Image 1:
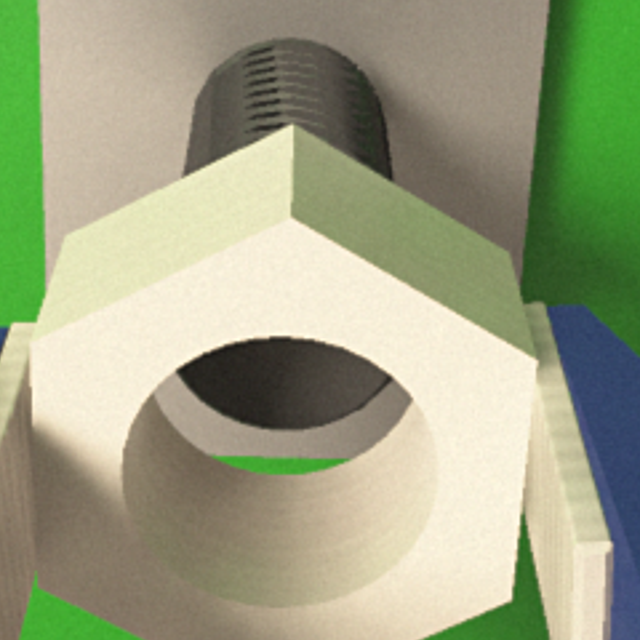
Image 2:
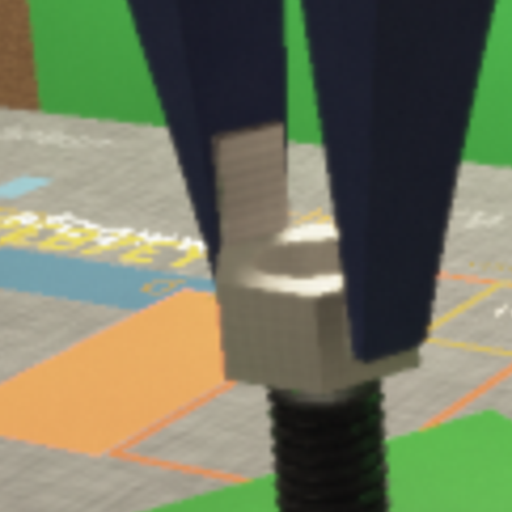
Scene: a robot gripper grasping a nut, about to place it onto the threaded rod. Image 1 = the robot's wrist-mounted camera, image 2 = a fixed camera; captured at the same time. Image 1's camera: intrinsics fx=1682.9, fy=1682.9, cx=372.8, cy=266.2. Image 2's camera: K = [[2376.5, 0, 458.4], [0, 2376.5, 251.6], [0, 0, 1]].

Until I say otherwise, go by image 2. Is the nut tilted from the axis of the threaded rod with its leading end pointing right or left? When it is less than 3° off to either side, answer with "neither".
neither
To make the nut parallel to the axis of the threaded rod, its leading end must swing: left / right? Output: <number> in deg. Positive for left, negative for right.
0
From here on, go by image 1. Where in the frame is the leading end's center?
(284, 356)
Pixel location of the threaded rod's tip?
(285, 326)
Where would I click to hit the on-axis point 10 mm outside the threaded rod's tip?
(284, 389)
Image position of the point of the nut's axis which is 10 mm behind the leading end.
(282, 423)
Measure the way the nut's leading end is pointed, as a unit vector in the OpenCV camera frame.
[-0.03, -0.42, 0.91]
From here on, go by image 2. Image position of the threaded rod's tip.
(324, 381)
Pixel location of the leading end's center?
(322, 354)
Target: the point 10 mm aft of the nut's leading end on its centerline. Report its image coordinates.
(318, 297)
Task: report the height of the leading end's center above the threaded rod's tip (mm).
4.8
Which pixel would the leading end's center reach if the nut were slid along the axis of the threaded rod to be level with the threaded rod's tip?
(324, 381)
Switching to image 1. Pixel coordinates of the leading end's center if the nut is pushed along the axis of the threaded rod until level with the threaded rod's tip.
(285, 326)
